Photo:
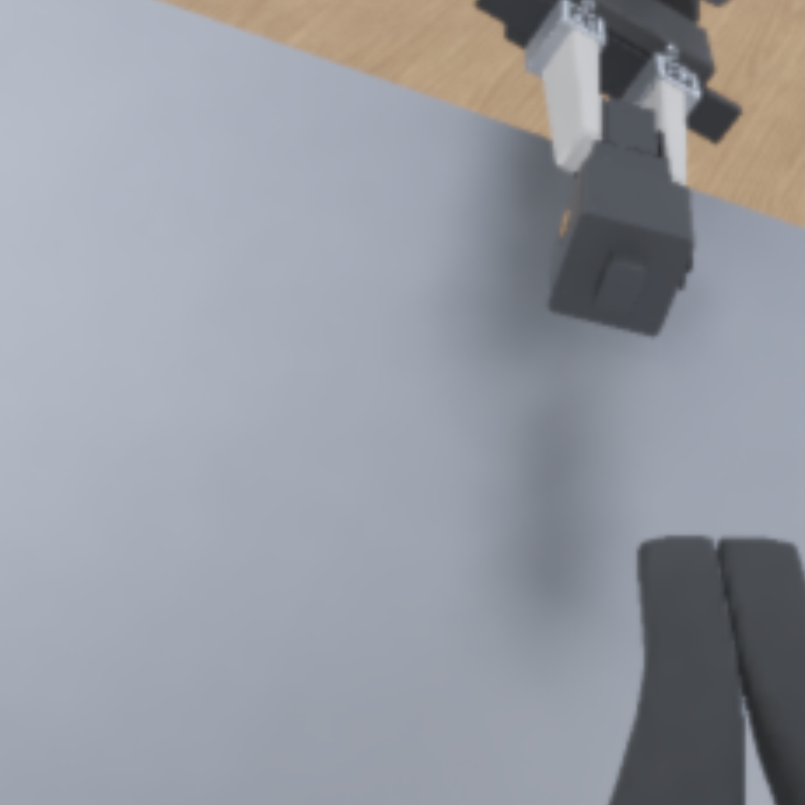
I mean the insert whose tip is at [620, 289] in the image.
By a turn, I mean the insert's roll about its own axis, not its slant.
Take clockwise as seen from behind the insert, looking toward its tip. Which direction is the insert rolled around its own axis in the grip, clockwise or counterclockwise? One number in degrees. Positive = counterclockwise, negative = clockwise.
-16
